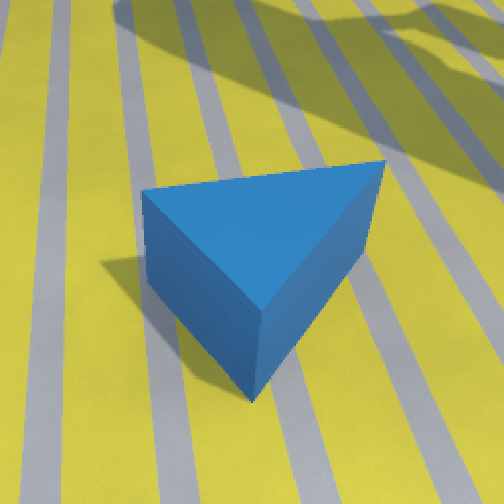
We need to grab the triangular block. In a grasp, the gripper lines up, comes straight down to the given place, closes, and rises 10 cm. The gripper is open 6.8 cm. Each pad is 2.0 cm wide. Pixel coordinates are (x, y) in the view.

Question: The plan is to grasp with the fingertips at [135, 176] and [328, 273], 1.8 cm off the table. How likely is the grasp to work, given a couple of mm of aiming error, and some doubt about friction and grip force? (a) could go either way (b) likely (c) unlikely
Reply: a
